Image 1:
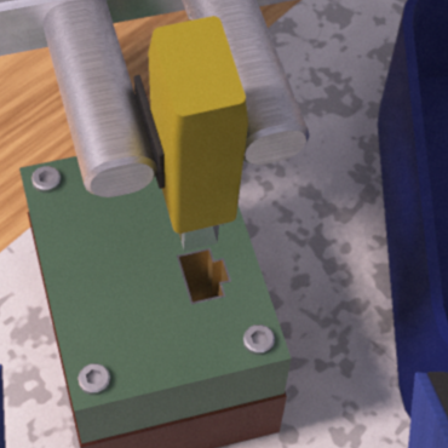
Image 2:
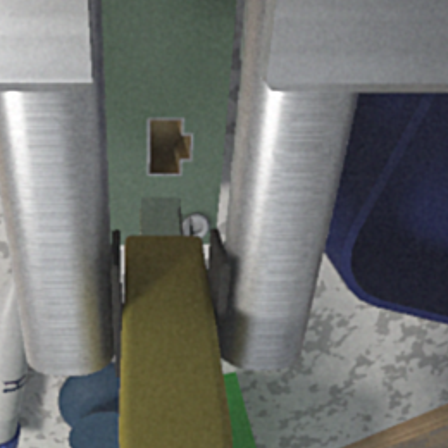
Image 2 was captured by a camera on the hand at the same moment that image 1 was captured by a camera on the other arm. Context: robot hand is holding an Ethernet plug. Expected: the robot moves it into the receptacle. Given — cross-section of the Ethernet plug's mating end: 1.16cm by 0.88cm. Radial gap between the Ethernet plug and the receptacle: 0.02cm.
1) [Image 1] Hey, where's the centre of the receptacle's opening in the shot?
(200, 275)
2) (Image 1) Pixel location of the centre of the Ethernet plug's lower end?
(193, 221)
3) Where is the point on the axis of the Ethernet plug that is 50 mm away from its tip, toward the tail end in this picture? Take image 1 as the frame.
(197, 83)
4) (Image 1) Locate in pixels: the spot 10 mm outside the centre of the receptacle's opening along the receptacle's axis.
(201, 252)
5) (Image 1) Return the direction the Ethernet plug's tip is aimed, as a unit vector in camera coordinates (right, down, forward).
[-0.03, 0.38, 0.93]
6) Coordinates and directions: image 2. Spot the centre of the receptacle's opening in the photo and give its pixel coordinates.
(165, 147)
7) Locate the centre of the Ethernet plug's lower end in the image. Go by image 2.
(159, 224)
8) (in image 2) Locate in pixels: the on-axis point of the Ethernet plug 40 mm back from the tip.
(169, 405)
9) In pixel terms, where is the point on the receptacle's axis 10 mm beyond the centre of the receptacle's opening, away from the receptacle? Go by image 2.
(168, 162)
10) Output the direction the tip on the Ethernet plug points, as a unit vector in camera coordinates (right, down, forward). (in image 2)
[-0.02, -0.68, 0.73]
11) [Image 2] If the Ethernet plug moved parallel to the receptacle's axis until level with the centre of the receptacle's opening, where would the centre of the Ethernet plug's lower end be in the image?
(151, 166)
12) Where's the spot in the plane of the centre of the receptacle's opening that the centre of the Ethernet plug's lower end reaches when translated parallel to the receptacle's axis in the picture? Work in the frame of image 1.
(192, 295)
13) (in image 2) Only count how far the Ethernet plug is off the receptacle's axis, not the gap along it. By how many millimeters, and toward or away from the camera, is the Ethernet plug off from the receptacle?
3.7 mm away from the camera.
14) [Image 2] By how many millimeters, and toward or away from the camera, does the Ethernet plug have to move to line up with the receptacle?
3.7 mm toward the camera.
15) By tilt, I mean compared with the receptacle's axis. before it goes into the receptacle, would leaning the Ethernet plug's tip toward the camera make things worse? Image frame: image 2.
yes
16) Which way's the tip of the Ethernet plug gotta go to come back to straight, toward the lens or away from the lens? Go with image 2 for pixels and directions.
Away
